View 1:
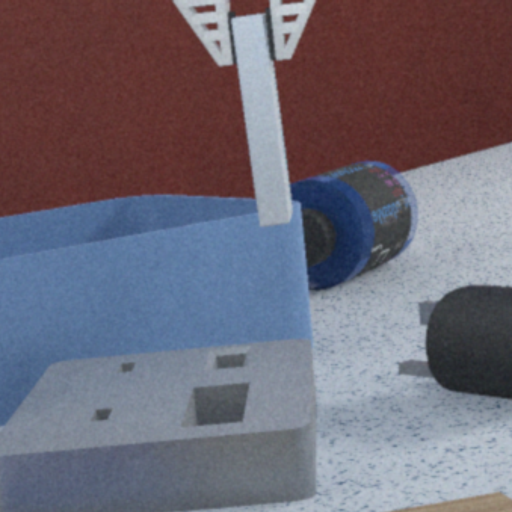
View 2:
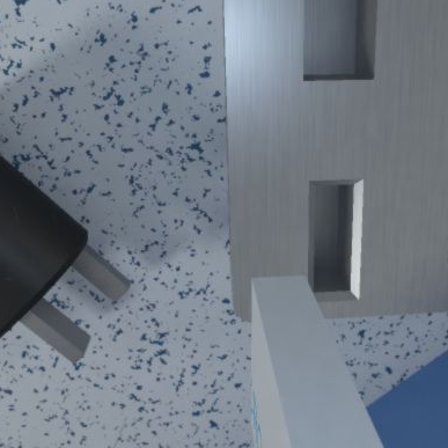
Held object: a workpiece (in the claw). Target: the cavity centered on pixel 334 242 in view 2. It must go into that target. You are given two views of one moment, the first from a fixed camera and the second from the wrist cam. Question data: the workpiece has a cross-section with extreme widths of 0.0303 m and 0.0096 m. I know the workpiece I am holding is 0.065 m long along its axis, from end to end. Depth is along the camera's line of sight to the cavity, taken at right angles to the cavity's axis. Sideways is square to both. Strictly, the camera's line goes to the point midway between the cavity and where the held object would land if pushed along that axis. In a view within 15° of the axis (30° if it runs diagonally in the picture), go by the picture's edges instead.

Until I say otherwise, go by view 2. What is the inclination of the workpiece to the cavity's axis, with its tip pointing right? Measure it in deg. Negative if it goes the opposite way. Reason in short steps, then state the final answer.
Tip at [276, 349]
20 mm back along its center line: [296, 426]
If it were straight, that would be at [292, 427]
The difference has a component of 4.5 px right
At about 6.66 px/mm, that's 4.5 / 6.66 = 0.7 mm
Its back end leans asin(0.7 / 20) = 2° that way, so its tip points left
Answer: -2

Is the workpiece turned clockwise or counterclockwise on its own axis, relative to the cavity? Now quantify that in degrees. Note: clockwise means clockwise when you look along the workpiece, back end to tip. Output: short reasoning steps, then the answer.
Across its tip, its midline runs from [253, 351] to [299, 348]
Matched to the cavity, that would run from [253, 351] to [299, 347]
So it's rolled about 1° clockwise
Answer: Clockwise, 1°
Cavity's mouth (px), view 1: [228, 357]
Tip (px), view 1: [277, 219]
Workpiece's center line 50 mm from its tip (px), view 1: [255, 64]
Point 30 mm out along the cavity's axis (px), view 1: [218, 269]
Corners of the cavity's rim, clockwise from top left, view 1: [215, 350], [245, 347], [241, 365], [210, 368]
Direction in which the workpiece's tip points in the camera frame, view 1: [0.13, 0.94, 0.30]
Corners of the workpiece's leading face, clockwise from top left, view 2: [254, 278], [301, 276], [297, 415], [253, 418]
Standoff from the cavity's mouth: 44.2 mm
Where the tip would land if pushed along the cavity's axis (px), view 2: [257, 254]
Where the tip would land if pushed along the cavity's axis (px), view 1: [290, 350]
